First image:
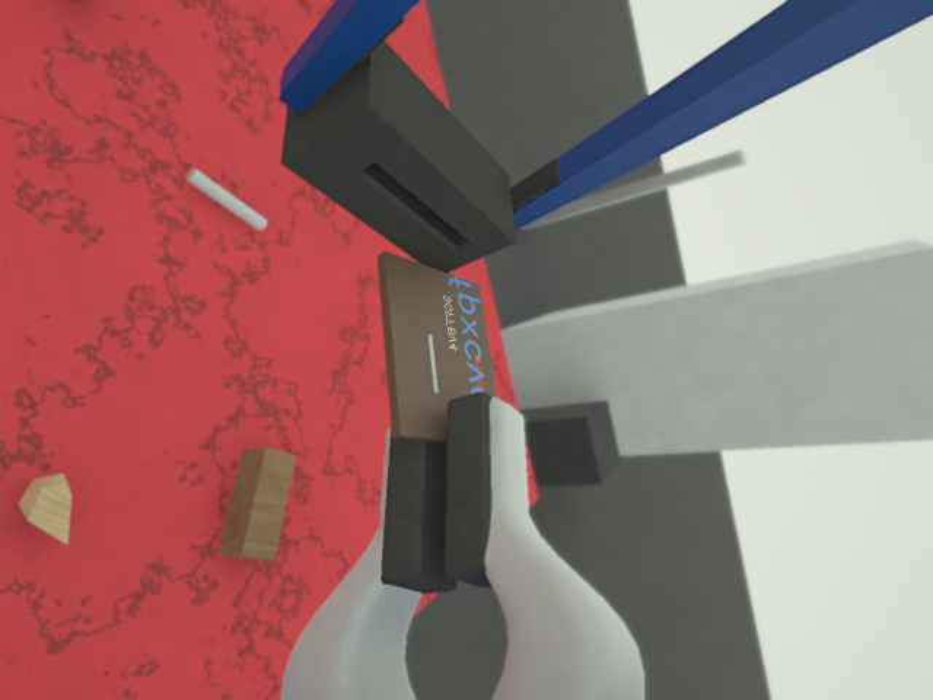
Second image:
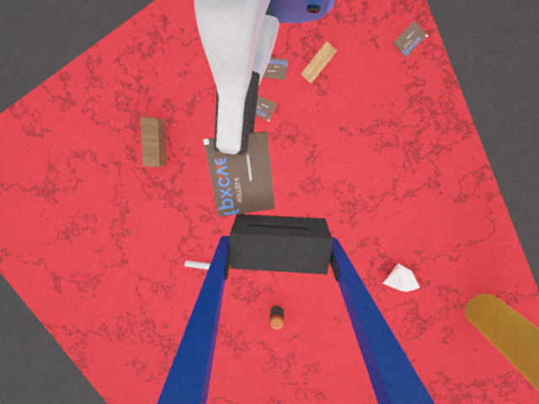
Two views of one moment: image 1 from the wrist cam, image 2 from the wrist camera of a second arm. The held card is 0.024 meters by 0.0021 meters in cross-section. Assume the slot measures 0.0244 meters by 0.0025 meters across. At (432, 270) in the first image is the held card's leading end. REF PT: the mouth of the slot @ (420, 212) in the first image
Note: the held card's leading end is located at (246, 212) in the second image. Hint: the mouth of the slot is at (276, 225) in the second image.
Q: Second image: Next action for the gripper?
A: Swing the held card's back end 7.7° to the right, pivoting on its leading end. Turn it 9.5° clockwise, as seen from its back end. Shift the held card 12 mm to the right and 8 mm toward the viewer. Then push it straight in.

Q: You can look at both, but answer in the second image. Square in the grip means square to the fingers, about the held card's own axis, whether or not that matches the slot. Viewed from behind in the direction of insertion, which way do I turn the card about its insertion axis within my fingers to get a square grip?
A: Clockwise

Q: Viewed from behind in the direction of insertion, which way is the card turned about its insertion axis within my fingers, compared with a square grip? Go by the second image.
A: Anticlockwise
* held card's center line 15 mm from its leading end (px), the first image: (441, 346)
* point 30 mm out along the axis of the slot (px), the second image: (280, 149)
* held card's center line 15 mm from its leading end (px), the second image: (241, 178)
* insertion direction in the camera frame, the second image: [-0.03, 0.92, 0.39]
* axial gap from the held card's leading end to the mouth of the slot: 2 mm
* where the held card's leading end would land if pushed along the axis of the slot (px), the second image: (246, 215)
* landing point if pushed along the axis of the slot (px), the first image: (431, 263)

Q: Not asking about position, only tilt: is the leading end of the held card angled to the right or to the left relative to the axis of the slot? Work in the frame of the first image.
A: left

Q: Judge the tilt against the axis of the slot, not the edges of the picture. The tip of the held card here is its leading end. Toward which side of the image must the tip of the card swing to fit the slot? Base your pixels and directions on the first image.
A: Right
